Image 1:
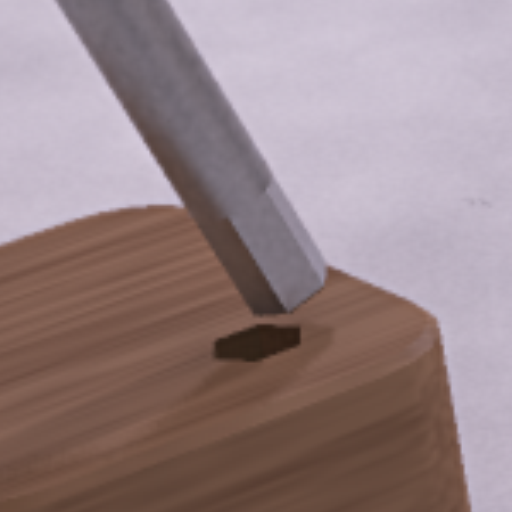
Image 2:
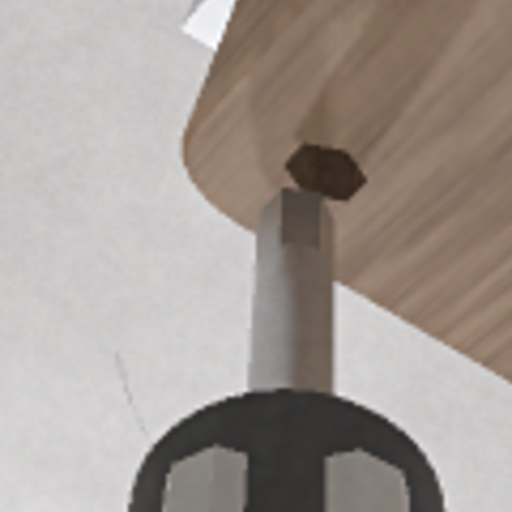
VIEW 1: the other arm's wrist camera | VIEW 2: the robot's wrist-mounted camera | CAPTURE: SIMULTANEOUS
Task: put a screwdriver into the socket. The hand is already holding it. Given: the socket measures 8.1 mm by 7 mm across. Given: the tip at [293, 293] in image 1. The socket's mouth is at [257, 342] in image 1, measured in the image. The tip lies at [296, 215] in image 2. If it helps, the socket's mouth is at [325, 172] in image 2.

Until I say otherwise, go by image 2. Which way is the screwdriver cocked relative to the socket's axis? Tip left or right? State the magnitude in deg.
9 degrees left

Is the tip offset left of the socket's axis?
yes

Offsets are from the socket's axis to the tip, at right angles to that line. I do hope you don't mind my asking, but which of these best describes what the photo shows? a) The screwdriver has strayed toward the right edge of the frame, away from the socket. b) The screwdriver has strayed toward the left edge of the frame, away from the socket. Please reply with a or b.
b

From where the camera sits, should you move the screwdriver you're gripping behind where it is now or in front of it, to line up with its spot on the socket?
In front

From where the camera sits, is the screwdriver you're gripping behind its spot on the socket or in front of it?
Behind

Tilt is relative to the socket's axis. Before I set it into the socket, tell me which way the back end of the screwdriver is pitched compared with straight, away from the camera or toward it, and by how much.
Toward the camera by 18°
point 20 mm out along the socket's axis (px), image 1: [211, 104]
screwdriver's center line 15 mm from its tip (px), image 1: [200, 143]
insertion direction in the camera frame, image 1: [0.17, 0.92, 0.35]
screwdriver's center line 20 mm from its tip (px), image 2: [292, 346]
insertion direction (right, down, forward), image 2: [0.24, -0.63, 0.74]
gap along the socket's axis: 3 mm
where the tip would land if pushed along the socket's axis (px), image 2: [304, 192]
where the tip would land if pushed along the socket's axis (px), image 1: [299, 327]

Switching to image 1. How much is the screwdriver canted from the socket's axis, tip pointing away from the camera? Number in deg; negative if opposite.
+6

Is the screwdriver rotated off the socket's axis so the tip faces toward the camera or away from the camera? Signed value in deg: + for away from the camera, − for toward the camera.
+6

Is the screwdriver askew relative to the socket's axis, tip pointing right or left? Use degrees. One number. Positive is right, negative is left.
+19
